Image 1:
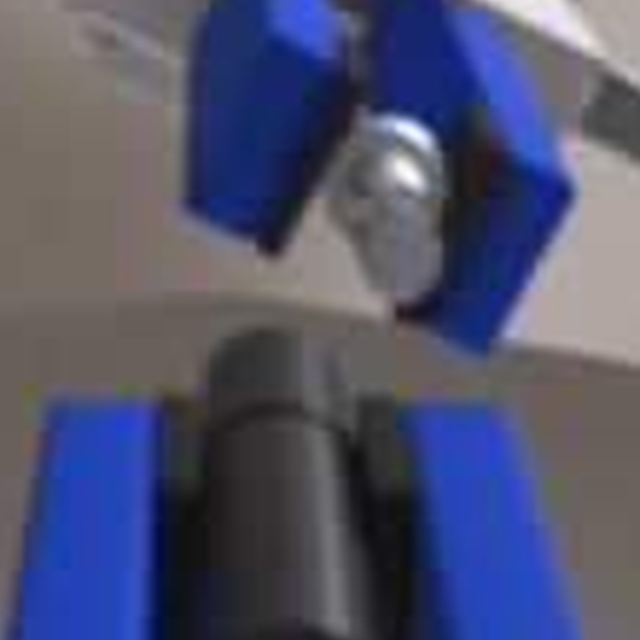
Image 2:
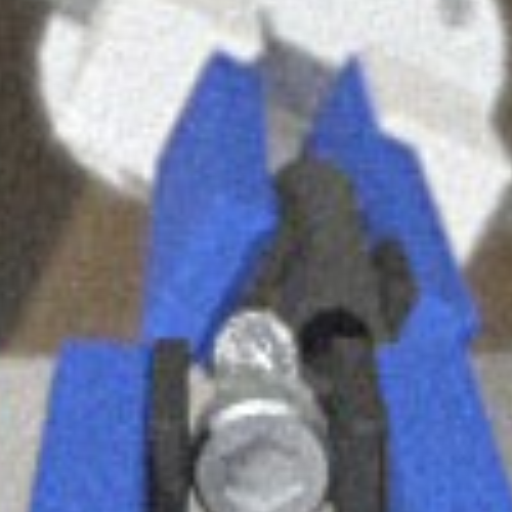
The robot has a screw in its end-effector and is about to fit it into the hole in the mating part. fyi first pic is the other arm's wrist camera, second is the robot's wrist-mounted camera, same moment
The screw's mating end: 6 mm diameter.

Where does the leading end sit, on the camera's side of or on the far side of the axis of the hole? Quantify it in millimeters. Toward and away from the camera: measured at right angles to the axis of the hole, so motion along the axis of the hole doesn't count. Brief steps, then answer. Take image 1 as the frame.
Image 1: leading end at (400, 259), hole at (271, 395)
Image 2: leading end at (254, 351), hole at (335, 343)
Let g be the gap along the axis, d the offset away from image 1's camera, and s the offset to the right in image 1
s ≈ 9.5 mm
In image 1 it looks 8.6 mm out along the axis: 0.3 g - 0.95 d + 0.09 s = 8.6
In image 2 it looks -0.4 mm out along the axis: 0.31 g + 0.66 d - 0.68 s = -0.4
Solving: g = 22.1 mm, d = -1.2 mm
Final answer: 1.2 mm to the camera's side
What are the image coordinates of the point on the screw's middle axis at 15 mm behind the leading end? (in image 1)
(387, 206)
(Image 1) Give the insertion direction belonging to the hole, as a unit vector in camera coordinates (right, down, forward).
[0.01, 0.27, -0.96]
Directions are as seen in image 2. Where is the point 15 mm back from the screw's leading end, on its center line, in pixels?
(259, 421)
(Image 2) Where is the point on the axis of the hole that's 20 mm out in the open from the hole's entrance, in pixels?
(349, 426)
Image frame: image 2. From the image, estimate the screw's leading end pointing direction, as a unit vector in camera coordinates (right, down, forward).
[-0.03, -0.27, 0.96]
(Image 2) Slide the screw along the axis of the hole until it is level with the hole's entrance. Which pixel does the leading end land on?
(249, 266)
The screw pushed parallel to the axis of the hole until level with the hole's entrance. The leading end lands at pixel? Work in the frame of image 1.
(423, 354)
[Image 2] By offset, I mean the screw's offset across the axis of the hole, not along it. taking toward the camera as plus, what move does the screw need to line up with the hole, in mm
-7.3 mm
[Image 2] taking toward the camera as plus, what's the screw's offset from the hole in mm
+7.3 mm
